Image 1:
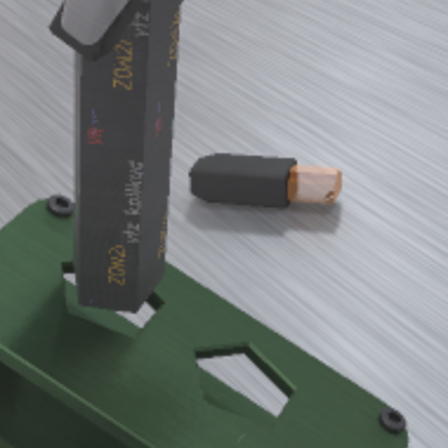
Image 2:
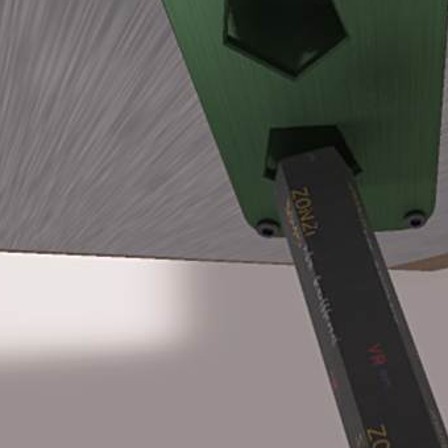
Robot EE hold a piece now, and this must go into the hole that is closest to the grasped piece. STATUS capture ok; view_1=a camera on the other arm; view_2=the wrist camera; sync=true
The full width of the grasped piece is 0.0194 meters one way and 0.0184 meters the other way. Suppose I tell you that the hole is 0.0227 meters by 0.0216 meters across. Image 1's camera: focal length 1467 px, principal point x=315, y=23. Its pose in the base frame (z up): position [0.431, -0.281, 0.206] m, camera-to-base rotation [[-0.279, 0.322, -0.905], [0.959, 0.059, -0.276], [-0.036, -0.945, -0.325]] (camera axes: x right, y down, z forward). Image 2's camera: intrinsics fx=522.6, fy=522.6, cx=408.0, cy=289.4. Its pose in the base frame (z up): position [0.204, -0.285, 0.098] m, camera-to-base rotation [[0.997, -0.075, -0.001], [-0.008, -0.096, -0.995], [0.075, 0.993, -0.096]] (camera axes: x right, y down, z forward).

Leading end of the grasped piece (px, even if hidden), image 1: x=115, y=283
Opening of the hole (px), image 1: x=110, y=294
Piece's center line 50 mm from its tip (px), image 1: x=121, y=102
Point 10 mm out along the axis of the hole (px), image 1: x=127, y=259
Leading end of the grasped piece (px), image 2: x=309, y=170
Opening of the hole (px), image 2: x=310, y=161
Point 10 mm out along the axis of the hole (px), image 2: x=310, y=192
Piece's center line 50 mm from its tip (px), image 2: x=377, y=373
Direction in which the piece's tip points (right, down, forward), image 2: [-0.33, -0.89, 0.31]
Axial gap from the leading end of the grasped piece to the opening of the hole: 2.9 mm
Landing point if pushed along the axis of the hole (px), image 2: x=310, y=161
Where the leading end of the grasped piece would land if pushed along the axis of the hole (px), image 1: x=110, y=293
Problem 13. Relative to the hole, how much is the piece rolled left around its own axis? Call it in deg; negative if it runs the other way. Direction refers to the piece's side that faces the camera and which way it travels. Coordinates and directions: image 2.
0.0
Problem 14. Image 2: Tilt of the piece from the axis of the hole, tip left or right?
Left
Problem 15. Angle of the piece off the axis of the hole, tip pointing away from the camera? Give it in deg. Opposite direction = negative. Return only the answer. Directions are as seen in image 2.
-11.7
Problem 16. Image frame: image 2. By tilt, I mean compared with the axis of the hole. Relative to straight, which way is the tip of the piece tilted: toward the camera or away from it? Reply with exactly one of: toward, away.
toward
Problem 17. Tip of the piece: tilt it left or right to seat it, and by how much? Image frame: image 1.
Left by 16.5°
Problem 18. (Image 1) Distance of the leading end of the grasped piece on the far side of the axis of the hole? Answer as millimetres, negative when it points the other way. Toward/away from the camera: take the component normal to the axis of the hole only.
+0.2
